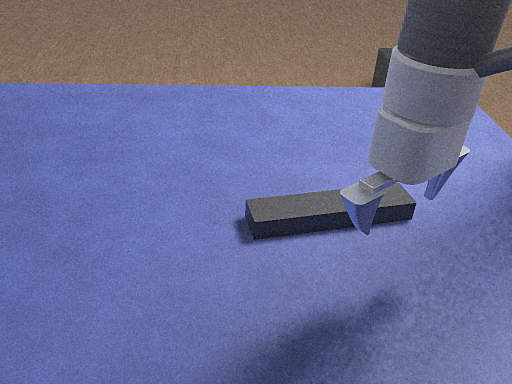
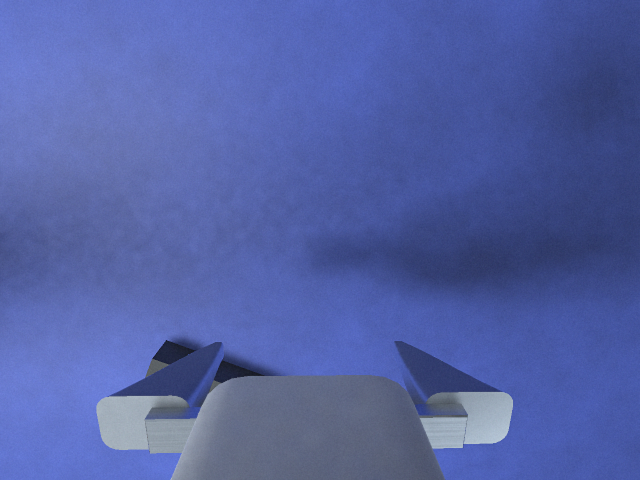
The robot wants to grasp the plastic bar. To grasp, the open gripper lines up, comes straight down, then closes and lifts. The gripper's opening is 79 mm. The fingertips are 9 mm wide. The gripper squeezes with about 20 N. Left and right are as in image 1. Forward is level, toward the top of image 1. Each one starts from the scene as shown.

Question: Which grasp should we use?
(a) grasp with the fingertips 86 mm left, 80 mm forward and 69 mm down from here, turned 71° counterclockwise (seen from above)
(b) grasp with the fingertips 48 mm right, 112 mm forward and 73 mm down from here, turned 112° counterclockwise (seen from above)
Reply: (a)

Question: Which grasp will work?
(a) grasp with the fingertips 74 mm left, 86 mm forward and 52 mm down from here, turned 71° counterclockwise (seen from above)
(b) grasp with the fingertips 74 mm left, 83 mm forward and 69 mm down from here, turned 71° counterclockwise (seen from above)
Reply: (b)

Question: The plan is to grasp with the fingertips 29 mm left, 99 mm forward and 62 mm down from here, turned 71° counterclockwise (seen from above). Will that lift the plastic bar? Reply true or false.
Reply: true

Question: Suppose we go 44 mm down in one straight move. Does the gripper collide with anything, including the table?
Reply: No

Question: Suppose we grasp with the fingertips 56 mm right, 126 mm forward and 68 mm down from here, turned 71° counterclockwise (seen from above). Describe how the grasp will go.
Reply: The fingers miss it, and close on air.

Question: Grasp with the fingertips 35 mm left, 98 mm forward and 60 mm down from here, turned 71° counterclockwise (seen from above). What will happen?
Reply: It's held firmly, and lifts cleanly.
